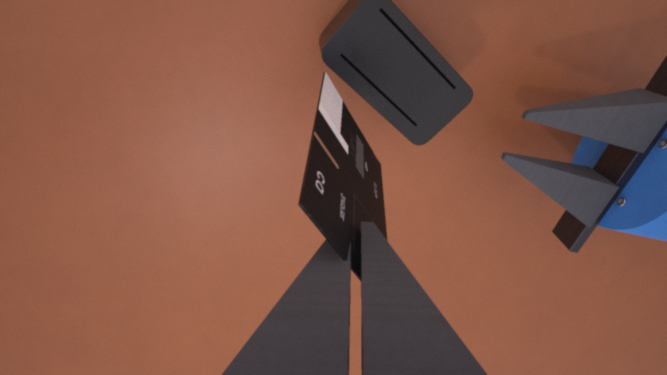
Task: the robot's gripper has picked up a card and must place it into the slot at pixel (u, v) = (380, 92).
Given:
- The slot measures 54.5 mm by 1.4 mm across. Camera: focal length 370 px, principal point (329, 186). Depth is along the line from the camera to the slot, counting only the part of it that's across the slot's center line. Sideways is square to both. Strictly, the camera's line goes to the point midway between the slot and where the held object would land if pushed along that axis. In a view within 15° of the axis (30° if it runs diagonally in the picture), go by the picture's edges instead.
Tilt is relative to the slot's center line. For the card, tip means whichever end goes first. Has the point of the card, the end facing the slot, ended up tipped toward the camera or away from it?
Toward the camera
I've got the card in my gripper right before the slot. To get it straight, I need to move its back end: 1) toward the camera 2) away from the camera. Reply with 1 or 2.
1
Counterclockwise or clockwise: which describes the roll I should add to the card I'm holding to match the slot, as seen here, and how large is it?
Counterclockwise, 18°.
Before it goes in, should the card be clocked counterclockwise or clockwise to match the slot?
counterclockwise
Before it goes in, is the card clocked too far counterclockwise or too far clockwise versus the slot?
clockwise
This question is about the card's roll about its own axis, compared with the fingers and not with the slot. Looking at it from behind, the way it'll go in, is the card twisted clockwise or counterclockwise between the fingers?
counterclockwise
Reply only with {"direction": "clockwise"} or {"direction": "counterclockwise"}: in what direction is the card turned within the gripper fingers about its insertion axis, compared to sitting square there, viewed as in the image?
{"direction": "counterclockwise"}
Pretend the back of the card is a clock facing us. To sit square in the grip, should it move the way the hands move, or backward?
It should move the way the hands move, 28°.
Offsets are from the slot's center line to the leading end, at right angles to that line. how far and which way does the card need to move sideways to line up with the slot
17.1 mm right
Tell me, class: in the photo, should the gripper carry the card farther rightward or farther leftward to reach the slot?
It should carry it farther rightward.
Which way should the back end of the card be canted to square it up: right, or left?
It should be canted right.
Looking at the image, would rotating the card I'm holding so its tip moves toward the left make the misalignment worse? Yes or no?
No
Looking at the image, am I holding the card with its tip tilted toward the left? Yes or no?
No
